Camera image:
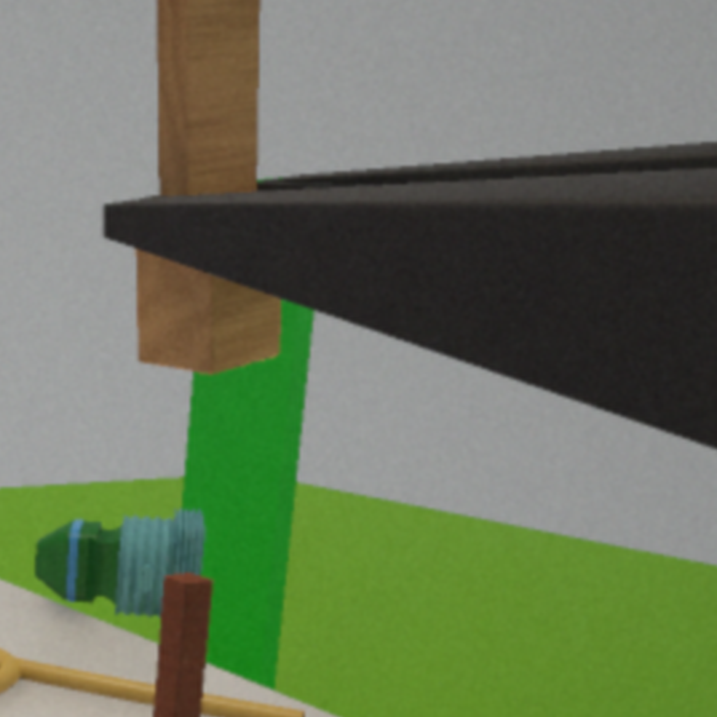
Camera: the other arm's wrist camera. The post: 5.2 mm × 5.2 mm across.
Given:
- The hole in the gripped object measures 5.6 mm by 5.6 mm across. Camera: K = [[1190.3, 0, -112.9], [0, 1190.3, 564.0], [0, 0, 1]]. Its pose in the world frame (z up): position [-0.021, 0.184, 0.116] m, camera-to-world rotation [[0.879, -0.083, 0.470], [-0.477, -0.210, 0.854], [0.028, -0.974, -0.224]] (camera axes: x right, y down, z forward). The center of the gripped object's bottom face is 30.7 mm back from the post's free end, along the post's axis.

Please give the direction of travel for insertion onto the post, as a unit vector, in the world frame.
[0.00, 0.00, -1.00]
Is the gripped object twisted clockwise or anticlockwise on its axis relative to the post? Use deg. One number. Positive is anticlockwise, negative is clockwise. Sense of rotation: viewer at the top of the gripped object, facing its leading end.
5
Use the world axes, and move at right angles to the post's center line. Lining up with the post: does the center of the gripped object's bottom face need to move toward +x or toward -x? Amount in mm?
0.0 mm
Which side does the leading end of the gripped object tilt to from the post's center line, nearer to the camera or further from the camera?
Further
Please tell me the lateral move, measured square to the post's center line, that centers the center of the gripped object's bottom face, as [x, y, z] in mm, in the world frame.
[0.0, 0.0, 0.0]
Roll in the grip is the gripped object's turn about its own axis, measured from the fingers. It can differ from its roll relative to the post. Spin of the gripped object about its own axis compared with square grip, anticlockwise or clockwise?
Anticlockwise
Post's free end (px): [188, 578]
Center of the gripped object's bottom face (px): [207, 358]
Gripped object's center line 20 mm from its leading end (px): [208, 205]
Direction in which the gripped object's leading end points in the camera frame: [0.10, 0.93, 0.37]
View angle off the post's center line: 77°
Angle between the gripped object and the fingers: 90°
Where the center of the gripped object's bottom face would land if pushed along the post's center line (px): [188, 578]
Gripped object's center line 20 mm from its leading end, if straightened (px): [221, 204]
